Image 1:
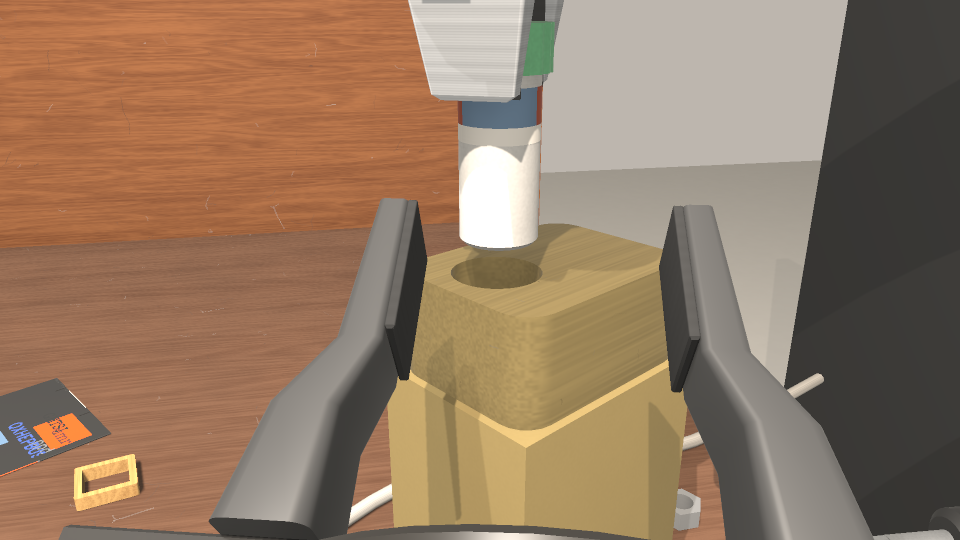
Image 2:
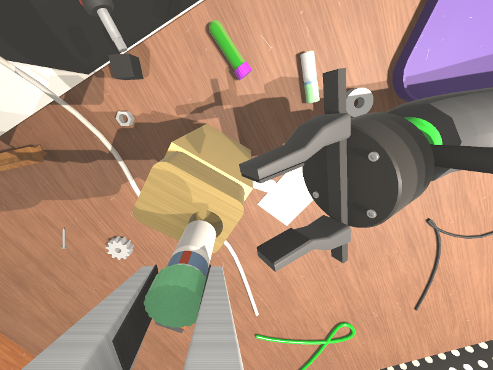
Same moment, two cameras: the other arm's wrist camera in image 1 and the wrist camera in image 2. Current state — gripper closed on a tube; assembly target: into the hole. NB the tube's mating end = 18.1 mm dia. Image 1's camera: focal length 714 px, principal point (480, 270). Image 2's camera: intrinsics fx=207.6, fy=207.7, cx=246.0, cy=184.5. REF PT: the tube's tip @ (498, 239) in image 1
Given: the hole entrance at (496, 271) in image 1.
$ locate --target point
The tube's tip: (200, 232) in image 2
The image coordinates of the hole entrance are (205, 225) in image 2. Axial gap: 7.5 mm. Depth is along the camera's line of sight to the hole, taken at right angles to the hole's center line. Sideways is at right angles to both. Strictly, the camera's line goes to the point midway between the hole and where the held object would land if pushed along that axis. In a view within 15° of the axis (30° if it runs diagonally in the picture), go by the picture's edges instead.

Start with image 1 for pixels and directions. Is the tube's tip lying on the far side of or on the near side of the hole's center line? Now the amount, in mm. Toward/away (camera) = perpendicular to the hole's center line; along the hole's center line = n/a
Far side, 1.4 mm

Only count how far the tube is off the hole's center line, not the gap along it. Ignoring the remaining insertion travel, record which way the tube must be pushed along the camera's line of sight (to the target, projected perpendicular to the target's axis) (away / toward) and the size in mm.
Toward, 1.4 mm

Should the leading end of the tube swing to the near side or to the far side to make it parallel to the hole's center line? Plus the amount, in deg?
0°

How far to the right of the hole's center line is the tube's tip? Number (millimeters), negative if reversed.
0.4

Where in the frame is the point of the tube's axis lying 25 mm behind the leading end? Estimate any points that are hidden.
(499, 130)

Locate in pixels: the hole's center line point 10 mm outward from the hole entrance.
(496, 230)

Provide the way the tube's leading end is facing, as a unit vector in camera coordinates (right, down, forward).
[0.00, 0.94, 0.35]

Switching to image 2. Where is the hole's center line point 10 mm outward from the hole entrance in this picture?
(202, 235)

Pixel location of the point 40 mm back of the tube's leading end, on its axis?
(180, 290)

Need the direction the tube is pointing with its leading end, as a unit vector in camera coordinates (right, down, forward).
[0.00, -0.37, 0.93]

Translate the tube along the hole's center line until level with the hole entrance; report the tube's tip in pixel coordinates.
(203, 225)

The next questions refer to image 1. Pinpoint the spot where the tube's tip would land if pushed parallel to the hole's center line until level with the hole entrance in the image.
(498, 269)

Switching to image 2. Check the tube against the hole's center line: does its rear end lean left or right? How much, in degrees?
0°
